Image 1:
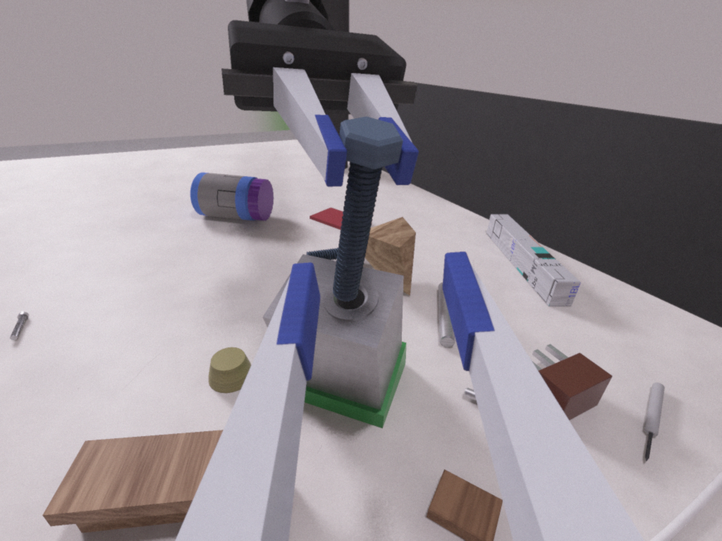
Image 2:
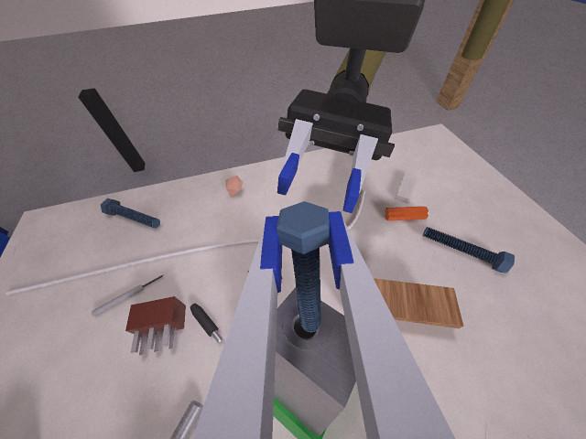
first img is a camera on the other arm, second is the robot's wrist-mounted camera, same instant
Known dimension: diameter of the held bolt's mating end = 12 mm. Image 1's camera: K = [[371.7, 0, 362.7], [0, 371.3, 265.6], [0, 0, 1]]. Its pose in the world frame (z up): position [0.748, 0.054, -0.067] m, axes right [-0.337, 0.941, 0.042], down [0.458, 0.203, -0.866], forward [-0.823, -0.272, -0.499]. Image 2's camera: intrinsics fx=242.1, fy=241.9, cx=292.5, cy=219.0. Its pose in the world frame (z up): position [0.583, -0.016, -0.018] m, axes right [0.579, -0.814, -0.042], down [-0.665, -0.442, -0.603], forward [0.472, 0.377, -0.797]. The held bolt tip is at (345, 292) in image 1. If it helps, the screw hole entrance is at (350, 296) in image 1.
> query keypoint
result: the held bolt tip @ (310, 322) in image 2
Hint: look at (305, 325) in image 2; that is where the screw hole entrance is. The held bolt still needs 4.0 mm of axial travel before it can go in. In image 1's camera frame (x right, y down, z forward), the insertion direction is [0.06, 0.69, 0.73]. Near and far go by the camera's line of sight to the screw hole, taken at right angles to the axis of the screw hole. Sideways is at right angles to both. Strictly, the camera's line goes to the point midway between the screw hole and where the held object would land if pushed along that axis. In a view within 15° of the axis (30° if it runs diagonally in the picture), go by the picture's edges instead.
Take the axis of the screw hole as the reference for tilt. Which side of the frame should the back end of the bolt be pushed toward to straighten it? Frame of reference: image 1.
Left

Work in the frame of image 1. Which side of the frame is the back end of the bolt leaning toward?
Right

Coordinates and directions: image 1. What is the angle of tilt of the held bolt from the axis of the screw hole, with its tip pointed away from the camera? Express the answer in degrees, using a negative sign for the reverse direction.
-2

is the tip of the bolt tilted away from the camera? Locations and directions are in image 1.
no

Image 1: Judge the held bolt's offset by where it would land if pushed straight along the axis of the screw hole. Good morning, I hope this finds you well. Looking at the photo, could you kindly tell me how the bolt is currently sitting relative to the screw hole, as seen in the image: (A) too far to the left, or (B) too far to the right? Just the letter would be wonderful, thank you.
A

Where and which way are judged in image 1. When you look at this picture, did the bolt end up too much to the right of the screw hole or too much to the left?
left

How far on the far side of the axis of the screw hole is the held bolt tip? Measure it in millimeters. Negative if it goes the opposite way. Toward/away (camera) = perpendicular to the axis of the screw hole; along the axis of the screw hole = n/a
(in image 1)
0
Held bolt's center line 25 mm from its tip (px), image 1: (351, 251)
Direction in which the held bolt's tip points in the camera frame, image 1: [-0.14, 0.73, 0.67]
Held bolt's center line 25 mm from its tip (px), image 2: (308, 297)
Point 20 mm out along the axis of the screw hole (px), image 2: (311, 306)
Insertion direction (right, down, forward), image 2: [-0.13, 0.78, 0.62]
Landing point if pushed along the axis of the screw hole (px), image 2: (309, 326)
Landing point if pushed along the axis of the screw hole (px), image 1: (345, 297)
